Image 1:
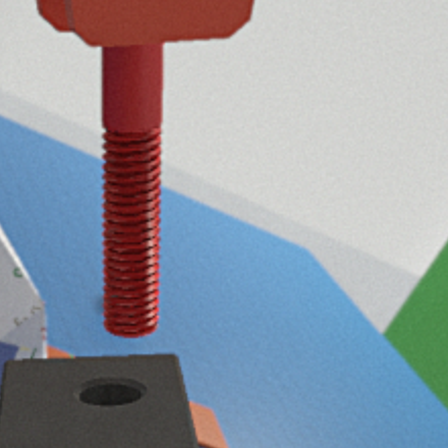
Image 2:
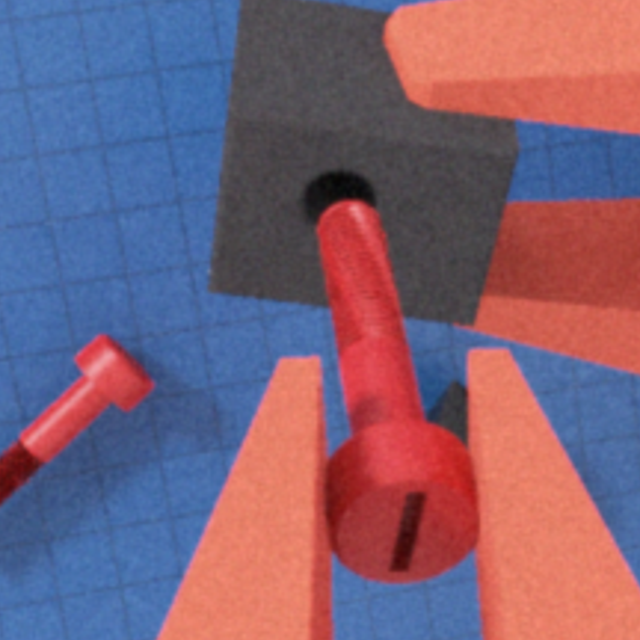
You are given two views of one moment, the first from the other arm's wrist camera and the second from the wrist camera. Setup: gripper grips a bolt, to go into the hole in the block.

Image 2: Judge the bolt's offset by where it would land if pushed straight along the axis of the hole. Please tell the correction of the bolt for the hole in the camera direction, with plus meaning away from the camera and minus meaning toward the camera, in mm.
+2.3 mm
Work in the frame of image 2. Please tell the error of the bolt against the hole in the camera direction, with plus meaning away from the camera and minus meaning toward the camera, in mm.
-2.3 mm
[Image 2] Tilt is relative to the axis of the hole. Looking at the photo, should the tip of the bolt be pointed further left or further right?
It should be pointed further right.
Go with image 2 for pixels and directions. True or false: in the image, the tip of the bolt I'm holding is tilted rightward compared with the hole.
False
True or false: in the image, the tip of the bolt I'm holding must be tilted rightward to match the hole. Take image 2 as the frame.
True
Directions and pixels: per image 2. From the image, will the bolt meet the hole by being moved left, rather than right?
Yes
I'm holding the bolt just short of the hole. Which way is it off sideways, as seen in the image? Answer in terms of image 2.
Right.
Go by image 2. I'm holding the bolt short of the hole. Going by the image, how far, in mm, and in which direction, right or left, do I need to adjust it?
0.9 mm, left
